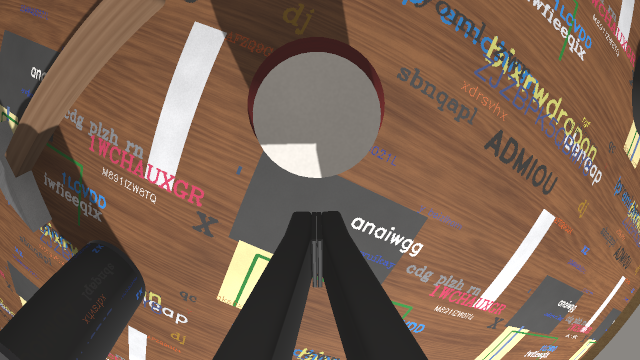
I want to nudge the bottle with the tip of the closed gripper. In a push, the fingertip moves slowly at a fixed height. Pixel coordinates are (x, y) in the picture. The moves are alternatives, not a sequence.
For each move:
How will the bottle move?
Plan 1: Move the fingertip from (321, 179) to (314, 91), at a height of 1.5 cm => It slides along, and stays upright.
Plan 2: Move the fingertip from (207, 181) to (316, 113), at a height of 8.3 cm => It starts to tip over.
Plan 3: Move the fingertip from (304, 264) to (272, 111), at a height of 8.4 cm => It starts to tip over.
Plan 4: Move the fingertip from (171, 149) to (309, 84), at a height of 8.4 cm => It starts to tip over.
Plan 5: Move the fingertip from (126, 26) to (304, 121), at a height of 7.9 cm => It starts to tip over.
